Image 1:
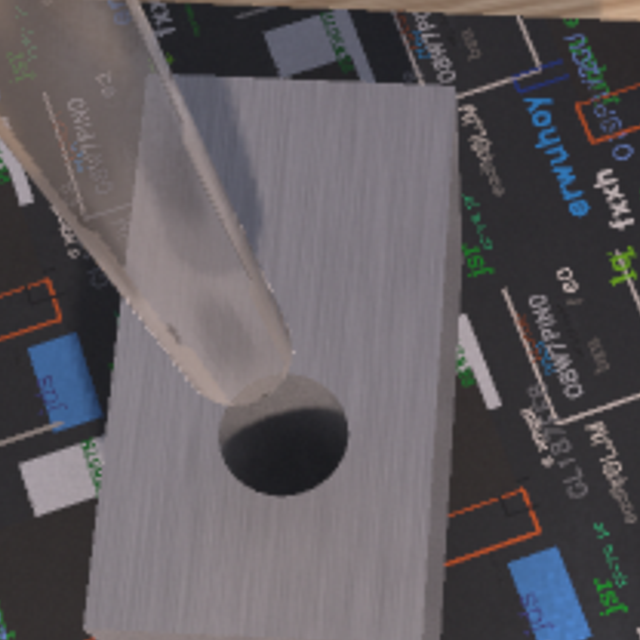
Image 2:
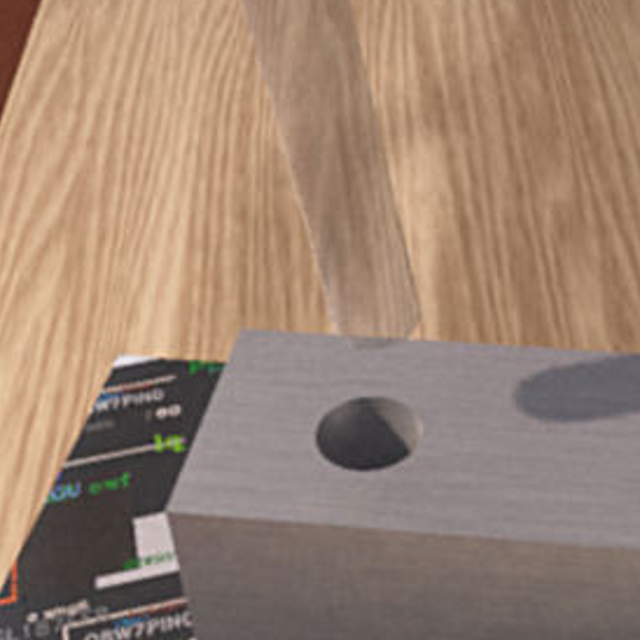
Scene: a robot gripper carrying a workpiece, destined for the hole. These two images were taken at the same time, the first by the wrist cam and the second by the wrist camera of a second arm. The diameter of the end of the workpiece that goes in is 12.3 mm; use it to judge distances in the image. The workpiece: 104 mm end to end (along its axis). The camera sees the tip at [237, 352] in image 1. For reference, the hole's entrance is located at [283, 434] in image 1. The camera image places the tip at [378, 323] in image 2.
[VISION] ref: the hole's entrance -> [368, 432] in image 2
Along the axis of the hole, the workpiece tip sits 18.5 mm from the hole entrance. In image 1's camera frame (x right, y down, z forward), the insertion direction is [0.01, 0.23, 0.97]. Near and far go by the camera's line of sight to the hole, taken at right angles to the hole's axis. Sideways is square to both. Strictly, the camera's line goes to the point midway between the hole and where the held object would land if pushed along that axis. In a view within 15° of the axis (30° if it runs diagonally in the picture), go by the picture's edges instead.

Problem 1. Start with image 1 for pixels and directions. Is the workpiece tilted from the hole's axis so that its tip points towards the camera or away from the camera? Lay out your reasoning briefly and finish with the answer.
If it were straight, the workpiece would be seen about 25° from end-on
It's seen about 19° from end-on
Its top leans 25 - 19 = 6° towards the camera, so its tip points away from the camera
Answer: away
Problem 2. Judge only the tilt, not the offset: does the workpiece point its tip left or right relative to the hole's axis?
right
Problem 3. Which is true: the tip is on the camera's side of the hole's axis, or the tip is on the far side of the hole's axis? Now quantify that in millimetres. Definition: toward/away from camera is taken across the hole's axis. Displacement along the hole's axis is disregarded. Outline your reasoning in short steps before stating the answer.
Image 1: tip at [237, 352], hole at [283, 434]
Image 2: tip at [378, 323], hole at [368, 432]
Let g be the gap along the axis, d the offset away from image 1's camera, and s the offset to the right in image 1
s ≈ -1.5 mm
In image 1 it looks 9.9 mm out along the axis: 0.37 g + 0.93 d + 0.01 s = 9.9
In image 2 it looks 14.8 mm out along the axis: 0.72 g + 0.11 d - 0.68 s = 14.8
Solving: g = 18.6 mm, d = 3.2 mm
Answer: 3.2 mm to the far side
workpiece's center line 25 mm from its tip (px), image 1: [190, 273]
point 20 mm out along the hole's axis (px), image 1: [258, 367]
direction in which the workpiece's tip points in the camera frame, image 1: [0.01, 0.11, 0.99]
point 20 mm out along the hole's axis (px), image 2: [357, 326]
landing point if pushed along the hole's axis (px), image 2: [388, 421]
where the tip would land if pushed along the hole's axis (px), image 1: [262, 415]
